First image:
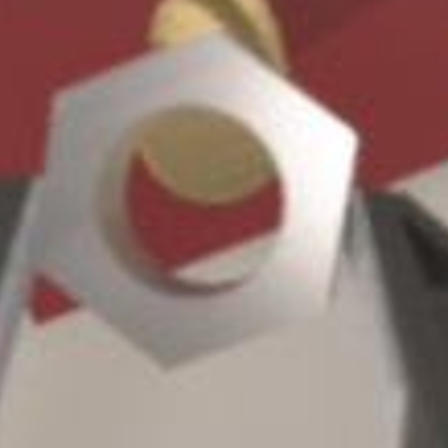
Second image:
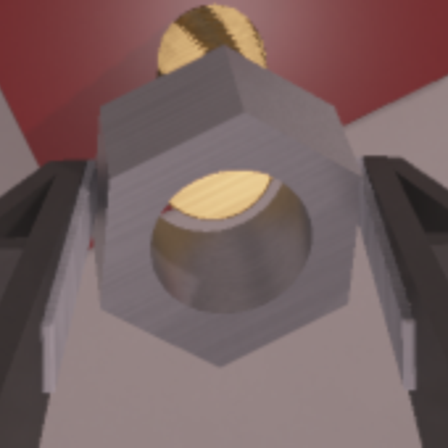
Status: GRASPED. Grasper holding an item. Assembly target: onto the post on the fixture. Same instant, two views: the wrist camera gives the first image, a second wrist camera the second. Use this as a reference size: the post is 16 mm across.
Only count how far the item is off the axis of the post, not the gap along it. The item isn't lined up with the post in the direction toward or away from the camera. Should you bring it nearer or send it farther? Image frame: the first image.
Nearer
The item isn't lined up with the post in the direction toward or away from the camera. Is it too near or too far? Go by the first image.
Too far
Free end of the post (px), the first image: (214, 128)
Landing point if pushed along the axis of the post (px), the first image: (211, 159)
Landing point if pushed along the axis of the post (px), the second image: (212, 130)
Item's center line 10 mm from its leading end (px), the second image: (226, 221)
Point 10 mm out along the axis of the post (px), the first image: (214, 155)
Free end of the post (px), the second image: (211, 157)
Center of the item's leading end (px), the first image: (211, 194)
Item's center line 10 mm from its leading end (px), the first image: (195, 200)
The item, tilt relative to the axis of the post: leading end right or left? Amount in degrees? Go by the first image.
8 degrees right
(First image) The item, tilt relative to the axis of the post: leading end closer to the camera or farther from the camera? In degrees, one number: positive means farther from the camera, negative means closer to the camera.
+14
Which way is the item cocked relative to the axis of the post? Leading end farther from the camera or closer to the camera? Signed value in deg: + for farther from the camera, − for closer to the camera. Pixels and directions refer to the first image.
+14
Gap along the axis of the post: 11.9 mm
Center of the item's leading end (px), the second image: (212, 165)
